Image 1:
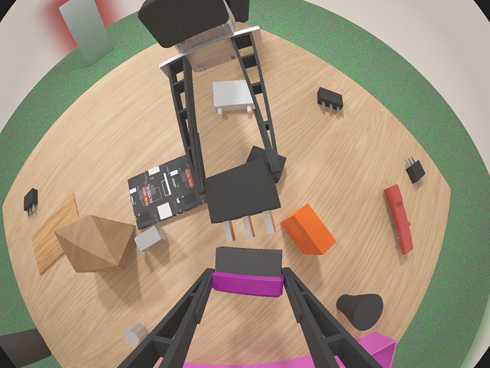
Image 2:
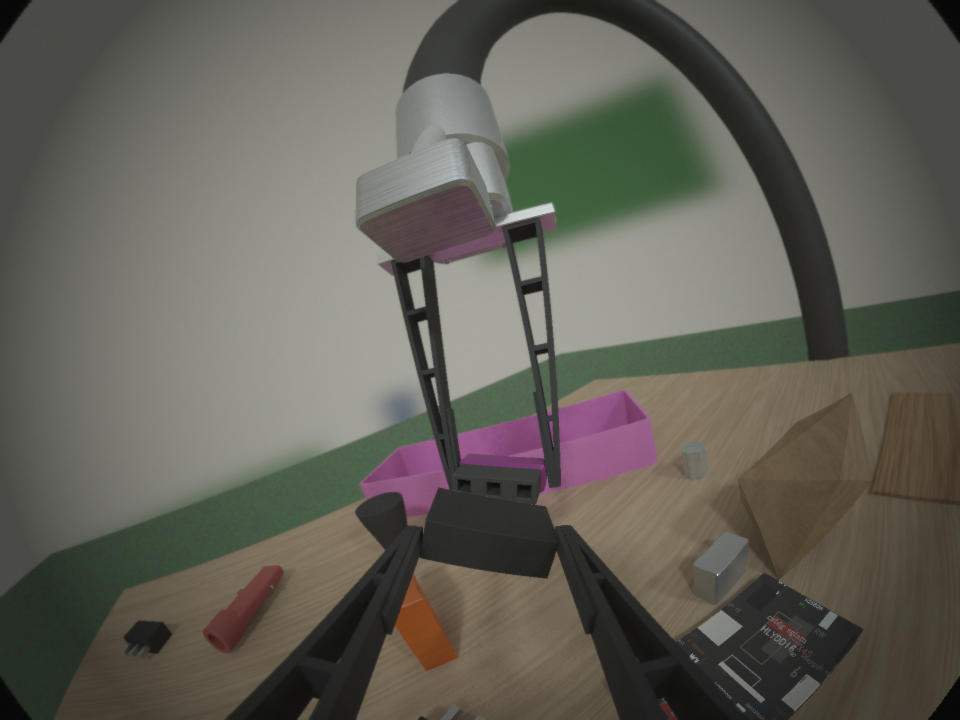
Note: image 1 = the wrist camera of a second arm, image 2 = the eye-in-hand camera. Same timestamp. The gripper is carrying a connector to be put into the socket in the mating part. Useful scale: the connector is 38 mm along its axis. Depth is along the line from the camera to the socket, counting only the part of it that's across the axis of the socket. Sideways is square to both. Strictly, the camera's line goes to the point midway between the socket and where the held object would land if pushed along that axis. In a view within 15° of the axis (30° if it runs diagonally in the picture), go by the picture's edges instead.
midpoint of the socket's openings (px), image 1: (249, 249)
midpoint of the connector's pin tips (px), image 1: (250, 237)
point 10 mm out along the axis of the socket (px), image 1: (250, 230)
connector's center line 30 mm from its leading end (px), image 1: (238, 183)
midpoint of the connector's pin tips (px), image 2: (488, 501)
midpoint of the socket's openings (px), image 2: (493, 489)
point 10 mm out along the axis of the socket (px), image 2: (486, 500)
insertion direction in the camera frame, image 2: [0.28, -0.07, 0.96]
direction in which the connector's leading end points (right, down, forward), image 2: [0.02, 0.00, 1.00]
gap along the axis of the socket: 6.2 mm
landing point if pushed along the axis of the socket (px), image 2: (492, 494)
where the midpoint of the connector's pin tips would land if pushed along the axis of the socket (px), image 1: (250, 248)
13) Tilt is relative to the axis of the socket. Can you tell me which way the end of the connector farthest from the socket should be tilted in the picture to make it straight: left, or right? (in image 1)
Right
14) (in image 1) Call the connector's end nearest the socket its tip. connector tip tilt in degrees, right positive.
15
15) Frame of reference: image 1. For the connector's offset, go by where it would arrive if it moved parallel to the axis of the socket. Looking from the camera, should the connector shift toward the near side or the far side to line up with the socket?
Near side
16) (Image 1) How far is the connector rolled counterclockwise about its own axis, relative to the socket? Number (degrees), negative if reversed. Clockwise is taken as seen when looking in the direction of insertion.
-11
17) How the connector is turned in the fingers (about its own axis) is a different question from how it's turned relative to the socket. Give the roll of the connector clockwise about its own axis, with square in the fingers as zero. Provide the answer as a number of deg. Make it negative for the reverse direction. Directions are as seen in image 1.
11
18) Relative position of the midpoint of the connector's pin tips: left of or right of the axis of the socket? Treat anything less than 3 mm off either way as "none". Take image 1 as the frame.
none
